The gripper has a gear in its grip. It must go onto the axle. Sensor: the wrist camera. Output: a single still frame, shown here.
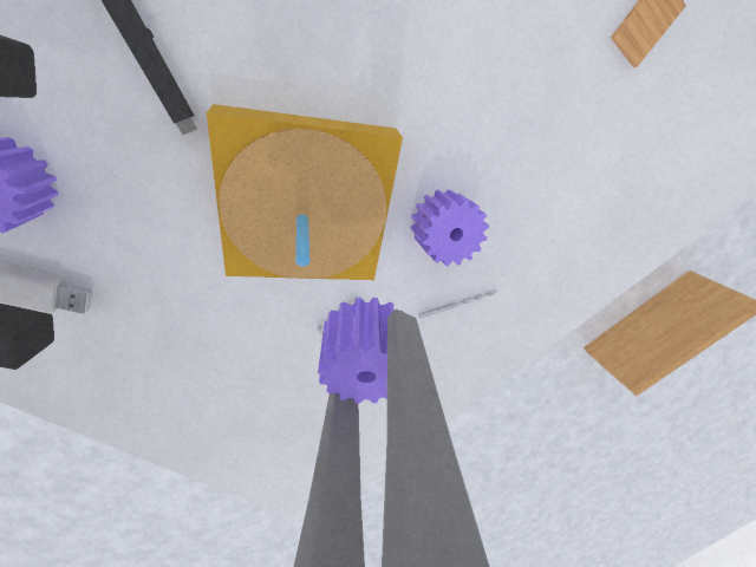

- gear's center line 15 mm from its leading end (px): (366, 358)
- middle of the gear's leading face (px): (366, 328)
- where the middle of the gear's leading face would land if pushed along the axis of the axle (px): (360, 294)
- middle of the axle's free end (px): (302, 261)
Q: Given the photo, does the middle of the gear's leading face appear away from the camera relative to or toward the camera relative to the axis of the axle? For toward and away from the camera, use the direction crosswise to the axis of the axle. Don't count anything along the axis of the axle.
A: away
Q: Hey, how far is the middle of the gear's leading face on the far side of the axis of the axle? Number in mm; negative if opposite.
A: 21
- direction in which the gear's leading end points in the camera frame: [-0.02, -0.64, 0.77]
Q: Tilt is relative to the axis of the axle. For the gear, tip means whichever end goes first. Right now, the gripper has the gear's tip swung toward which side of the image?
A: Right
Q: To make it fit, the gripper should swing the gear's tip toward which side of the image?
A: Left
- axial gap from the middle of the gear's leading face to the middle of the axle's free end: 21 mm
